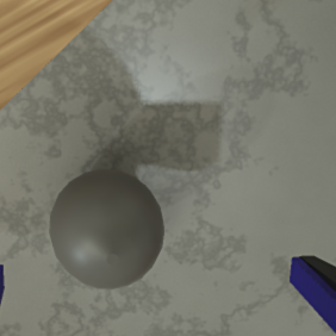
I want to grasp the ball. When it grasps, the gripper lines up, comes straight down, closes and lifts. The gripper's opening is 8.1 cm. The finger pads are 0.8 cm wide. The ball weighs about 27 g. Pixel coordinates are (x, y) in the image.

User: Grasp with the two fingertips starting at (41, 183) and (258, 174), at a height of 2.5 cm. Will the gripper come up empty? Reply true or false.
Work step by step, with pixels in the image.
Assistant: Way in: clear.
The fingers overlap it by 1.2 cm from their tips.
They only catch its edge, so the first finger pushes it aside.
Answer: true
